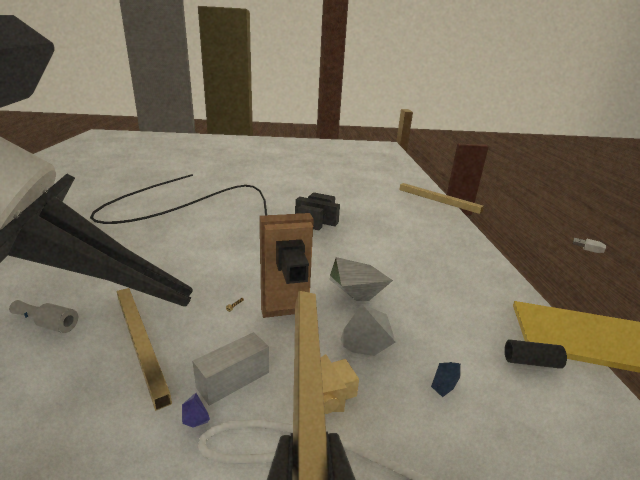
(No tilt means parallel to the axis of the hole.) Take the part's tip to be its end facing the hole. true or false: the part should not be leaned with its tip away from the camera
true

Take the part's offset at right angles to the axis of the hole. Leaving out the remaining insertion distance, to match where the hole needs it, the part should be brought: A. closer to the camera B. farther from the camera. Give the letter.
B

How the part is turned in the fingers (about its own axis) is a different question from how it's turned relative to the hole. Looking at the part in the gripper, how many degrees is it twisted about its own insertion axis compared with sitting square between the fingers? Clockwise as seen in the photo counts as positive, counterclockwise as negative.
15°

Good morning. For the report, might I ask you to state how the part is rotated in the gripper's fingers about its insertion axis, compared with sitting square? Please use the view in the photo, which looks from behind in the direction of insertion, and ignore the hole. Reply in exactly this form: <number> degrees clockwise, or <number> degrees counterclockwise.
15 degrees clockwise

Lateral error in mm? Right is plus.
-1.3 mm

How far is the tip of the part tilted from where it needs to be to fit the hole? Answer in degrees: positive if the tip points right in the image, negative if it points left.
+10°

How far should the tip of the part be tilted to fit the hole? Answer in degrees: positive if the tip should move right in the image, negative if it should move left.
-10°

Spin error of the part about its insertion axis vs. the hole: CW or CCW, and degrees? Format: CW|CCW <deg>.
CW 12

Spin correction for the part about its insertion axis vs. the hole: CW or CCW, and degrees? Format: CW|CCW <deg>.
CCW 12

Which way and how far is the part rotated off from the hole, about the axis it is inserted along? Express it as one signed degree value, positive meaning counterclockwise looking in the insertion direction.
-12°
